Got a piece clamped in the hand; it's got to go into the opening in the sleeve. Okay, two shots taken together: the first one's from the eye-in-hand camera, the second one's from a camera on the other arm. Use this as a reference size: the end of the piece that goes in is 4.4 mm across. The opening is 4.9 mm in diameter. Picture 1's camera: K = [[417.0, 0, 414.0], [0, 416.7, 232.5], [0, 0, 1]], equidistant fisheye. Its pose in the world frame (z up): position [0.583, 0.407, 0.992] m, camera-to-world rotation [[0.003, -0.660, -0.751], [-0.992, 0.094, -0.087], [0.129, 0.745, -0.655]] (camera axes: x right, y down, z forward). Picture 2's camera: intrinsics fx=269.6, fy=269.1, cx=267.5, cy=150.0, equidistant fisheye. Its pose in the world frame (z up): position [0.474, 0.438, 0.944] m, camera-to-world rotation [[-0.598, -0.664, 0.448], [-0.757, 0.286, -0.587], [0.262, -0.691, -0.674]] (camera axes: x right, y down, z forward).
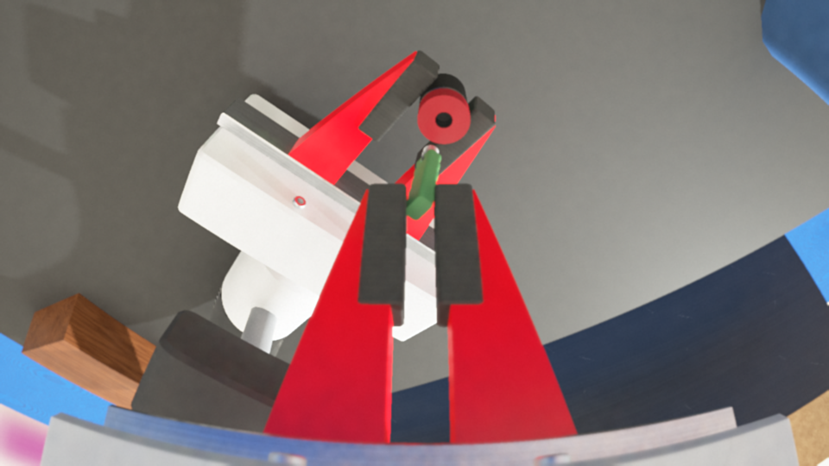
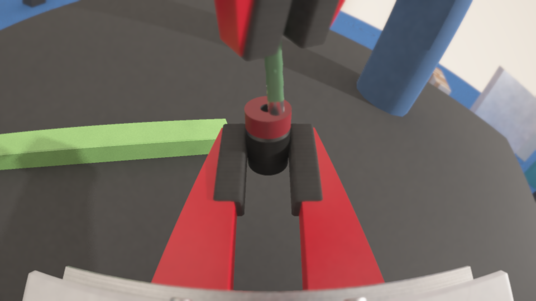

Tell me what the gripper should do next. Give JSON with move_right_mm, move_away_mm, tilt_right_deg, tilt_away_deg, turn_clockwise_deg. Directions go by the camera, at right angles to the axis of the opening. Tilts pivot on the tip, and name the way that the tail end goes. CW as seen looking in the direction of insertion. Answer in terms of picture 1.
{"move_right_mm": 3.5, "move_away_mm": -7.8, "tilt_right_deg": 5, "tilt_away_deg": 0, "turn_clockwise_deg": 0}
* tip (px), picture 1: [430, 151]
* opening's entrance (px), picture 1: [443, 120]
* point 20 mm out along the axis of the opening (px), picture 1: [444, 152]
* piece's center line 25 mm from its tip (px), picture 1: [420, 200]
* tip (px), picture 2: [276, 111]
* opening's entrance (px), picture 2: [268, 107]
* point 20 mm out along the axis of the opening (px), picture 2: [268, 46]
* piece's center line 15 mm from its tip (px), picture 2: [273, 62]
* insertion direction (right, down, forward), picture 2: [0.00, 0.75, 0.67]
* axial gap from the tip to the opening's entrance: 4.2 mm
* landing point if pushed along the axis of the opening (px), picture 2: [275, 123]
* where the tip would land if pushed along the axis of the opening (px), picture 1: [431, 145]

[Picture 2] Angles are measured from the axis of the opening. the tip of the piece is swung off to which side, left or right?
right

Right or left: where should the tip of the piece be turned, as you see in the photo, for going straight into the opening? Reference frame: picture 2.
left
